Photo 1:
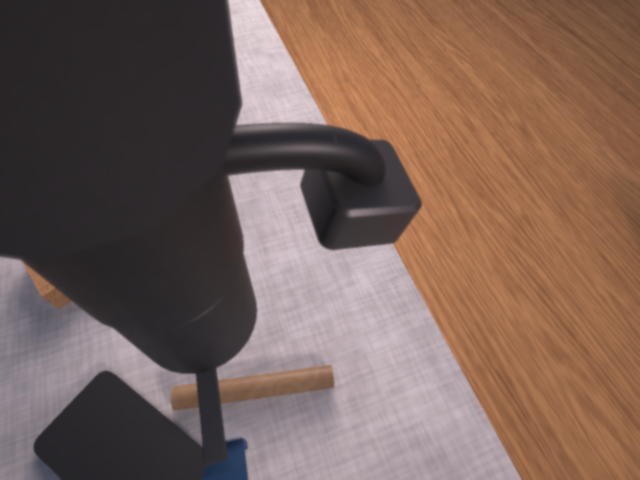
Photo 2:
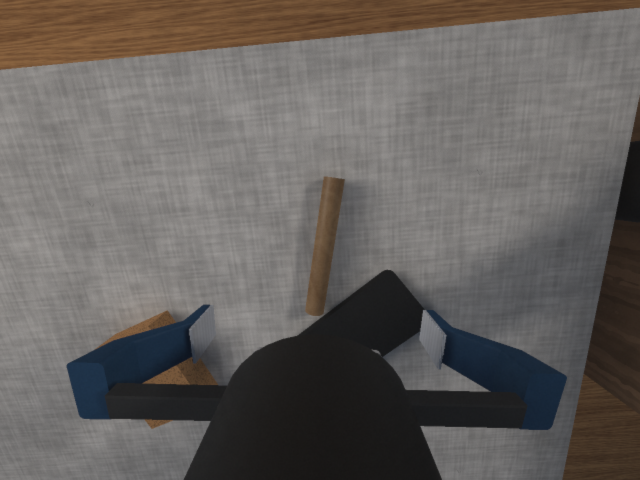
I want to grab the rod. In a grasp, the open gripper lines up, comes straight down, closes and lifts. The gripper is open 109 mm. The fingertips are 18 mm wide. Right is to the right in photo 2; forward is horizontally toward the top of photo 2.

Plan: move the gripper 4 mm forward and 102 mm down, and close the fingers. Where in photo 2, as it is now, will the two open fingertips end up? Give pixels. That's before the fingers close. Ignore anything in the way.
(261, 255) and (377, 258)

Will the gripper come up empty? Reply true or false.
true

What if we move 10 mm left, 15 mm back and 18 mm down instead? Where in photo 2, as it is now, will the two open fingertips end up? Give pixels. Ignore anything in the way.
(213, 325) and (390, 330)

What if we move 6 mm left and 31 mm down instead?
(225, 293) and (392, 297)

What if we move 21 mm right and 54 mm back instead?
(261, 402) and (449, 407)

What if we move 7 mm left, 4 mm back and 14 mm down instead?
(213, 312) and (398, 316)

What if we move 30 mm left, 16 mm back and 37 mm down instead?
(197, 311) and (354, 314)

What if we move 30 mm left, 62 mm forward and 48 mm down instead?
(192, 196) and (356, 200)

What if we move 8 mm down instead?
(221, 311) and (415, 316)

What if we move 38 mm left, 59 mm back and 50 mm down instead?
(201, 351) and (340, 355)
